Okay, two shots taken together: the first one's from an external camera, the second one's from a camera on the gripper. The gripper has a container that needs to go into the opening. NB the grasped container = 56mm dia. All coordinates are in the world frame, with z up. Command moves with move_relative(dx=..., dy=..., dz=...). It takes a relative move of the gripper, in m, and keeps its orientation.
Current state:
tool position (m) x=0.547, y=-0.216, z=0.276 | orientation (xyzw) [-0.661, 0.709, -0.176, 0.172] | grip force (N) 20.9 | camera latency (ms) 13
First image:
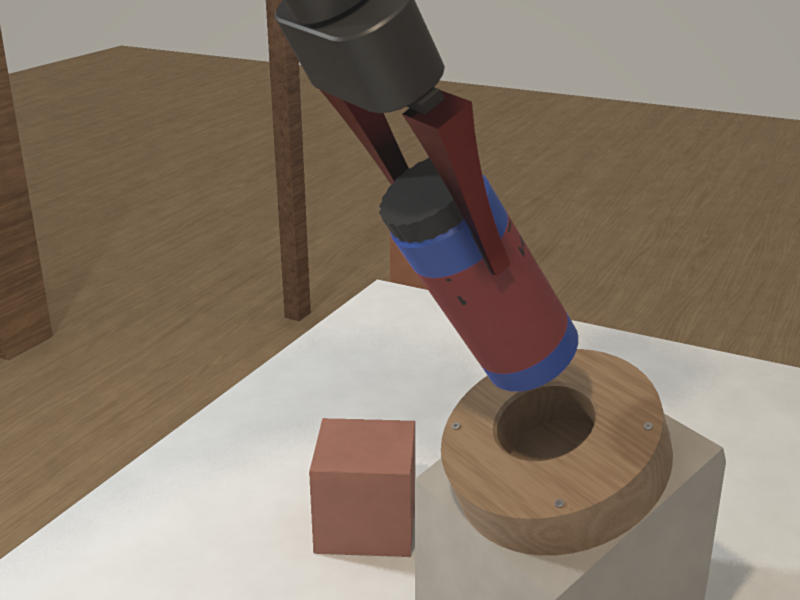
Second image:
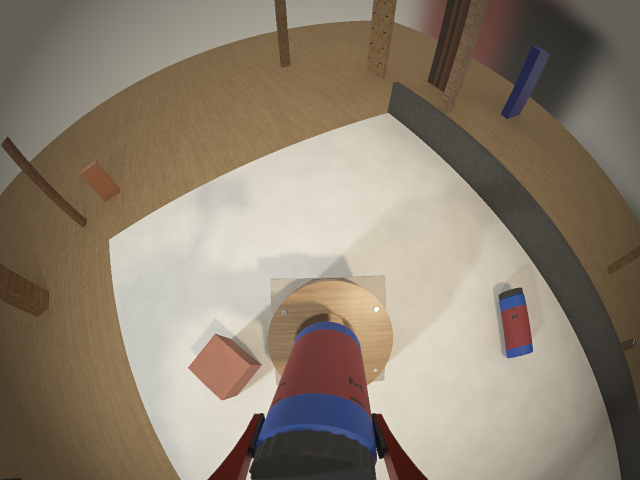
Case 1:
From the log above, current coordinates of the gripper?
x=0.547, y=-0.216, z=0.276
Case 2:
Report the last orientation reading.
[-0.661, 0.709, -0.176, 0.172]
